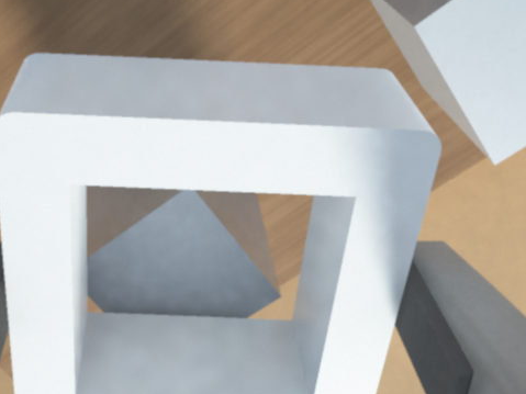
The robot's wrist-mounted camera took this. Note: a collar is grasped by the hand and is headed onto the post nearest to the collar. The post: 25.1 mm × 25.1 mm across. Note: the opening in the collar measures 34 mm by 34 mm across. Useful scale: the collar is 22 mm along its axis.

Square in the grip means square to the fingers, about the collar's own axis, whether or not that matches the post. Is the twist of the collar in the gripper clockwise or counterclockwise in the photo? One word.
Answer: clockwise
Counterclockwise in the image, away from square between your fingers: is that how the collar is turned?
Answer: No
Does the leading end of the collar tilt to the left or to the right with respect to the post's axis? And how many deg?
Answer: 0 degrees
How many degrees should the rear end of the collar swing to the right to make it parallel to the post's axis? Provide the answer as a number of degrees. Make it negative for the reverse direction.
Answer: 0
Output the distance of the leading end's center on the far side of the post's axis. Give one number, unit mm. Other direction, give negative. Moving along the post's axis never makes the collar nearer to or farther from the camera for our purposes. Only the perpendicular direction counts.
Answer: -11.1
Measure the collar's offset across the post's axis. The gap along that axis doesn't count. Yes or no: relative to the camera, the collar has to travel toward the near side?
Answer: No
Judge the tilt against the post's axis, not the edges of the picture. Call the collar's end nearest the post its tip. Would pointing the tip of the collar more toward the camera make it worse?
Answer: Yes
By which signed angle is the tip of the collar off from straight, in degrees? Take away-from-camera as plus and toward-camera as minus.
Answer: -3°
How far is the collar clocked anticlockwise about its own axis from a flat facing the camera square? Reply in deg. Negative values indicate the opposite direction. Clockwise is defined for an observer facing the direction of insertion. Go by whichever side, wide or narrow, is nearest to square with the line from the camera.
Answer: -7
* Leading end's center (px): (197, 226)
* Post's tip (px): (174, 285)
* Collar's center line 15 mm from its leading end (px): (200, 279)
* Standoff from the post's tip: 1.3 mm
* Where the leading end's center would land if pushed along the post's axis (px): (196, 222)
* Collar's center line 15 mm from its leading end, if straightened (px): (201, 275)
